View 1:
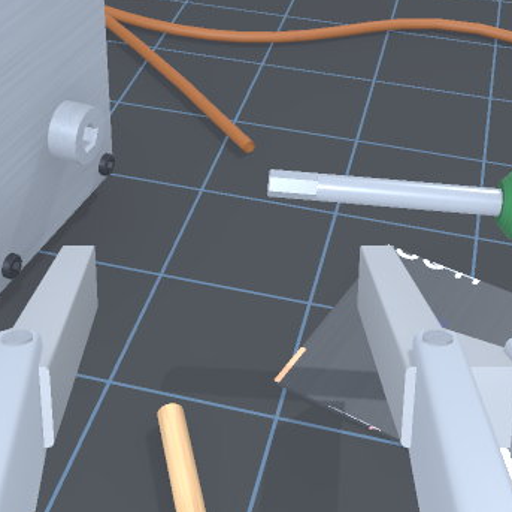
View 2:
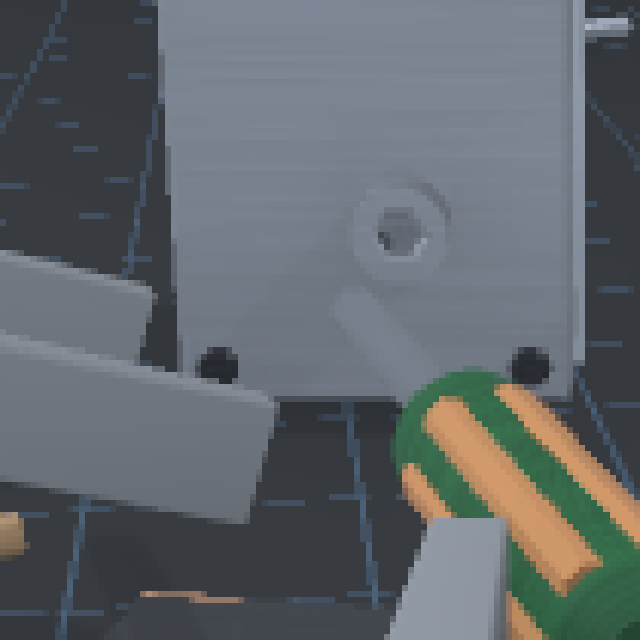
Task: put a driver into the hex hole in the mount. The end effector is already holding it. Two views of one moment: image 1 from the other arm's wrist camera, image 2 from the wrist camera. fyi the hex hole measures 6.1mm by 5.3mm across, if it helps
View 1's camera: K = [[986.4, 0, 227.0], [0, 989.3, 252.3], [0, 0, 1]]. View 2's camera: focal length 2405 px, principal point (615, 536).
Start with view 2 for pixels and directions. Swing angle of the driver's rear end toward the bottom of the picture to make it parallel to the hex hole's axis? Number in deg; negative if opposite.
-1.1
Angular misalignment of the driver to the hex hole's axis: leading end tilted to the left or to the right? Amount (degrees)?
18.3° left
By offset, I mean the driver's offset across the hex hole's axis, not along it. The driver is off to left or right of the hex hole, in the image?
Left
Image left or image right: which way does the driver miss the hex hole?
Image left
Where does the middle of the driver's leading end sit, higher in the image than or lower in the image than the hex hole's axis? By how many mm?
1.3 mm higher
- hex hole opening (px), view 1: (90, 136)
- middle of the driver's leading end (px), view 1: (268, 182)
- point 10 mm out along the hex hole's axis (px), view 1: (130, 146)
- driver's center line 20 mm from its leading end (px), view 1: (365, 191)
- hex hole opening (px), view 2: (399, 236)
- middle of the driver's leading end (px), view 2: (354, 308)
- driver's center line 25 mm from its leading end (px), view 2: (405, 368)
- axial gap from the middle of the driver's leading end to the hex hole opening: 42.8 mm
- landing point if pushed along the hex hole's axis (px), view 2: (387, 227)
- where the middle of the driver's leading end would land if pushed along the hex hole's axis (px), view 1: (86, 134)
